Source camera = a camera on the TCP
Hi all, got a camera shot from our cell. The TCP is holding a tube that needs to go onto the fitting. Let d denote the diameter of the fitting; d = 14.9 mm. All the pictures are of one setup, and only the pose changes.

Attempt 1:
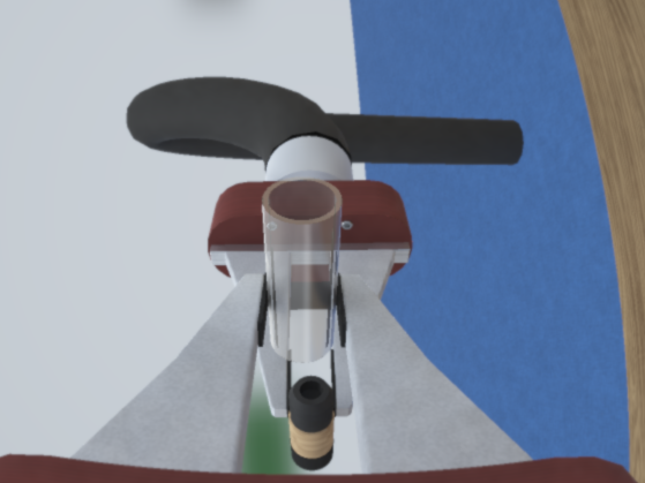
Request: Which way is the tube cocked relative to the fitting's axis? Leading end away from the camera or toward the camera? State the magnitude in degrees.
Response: 0°
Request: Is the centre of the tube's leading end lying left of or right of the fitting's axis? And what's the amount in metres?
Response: 0.0023 m left
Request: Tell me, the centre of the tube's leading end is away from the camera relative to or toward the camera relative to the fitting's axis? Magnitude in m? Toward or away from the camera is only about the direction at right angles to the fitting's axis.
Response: 0.0007 m toward

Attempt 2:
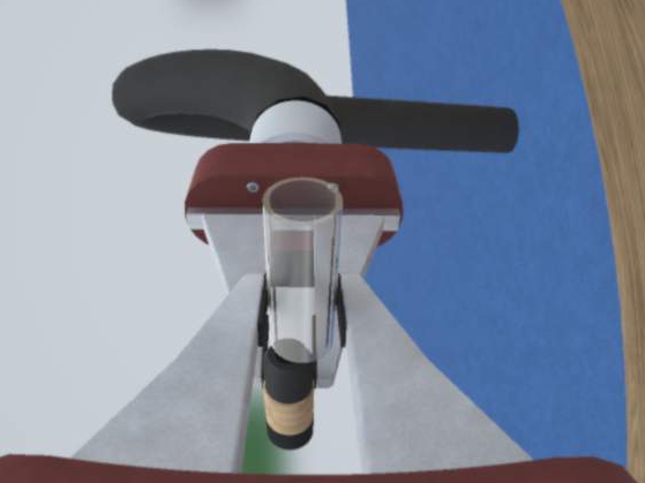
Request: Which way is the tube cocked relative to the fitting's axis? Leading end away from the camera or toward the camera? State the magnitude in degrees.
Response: 0°
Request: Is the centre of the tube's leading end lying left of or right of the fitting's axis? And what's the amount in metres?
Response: 0.0041 m right
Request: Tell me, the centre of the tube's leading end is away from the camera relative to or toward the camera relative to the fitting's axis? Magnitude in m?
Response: 0.0019 m away

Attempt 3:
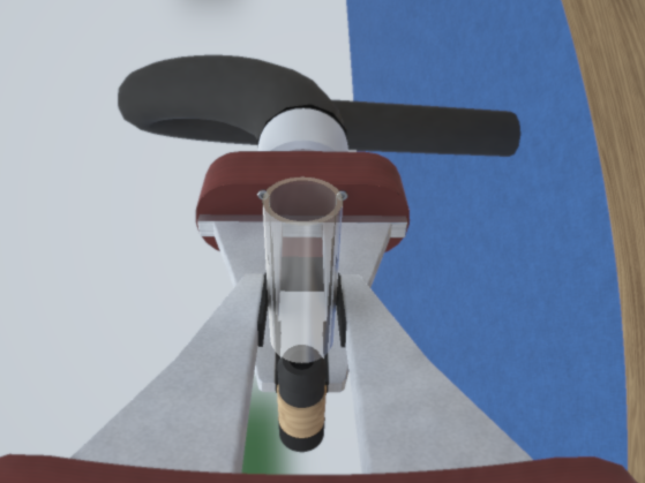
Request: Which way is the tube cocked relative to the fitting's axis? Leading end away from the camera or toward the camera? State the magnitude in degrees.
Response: 0°
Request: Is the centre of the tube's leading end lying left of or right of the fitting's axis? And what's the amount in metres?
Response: 0.0000 m
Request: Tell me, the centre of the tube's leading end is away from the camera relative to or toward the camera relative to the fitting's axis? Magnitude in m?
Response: 0.0000 m

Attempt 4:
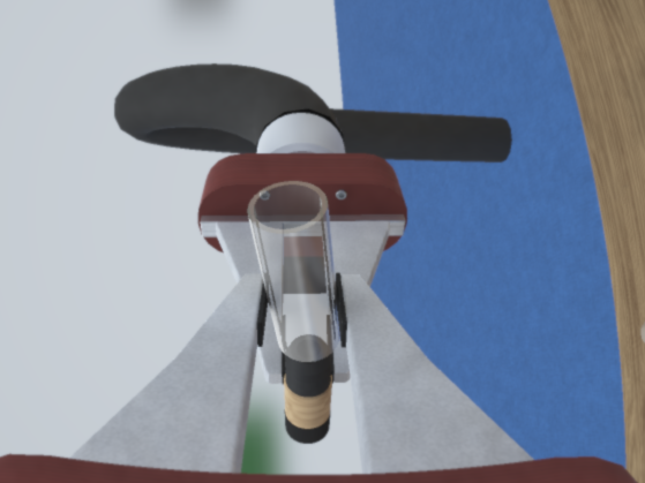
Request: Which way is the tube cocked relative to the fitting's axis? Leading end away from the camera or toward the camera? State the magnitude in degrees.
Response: 4° away
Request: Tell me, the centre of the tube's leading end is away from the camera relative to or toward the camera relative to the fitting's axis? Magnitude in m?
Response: 0.0046 m toward
